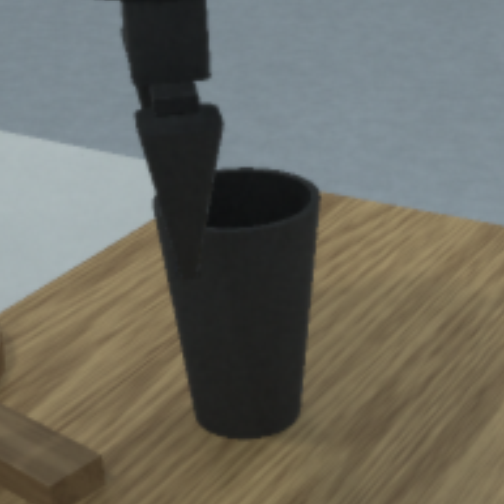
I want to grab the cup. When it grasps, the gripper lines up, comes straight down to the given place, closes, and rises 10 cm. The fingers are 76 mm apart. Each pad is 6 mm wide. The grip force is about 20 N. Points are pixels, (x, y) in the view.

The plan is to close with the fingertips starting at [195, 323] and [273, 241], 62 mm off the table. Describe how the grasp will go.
It's held firmly, and lifts cleanly.
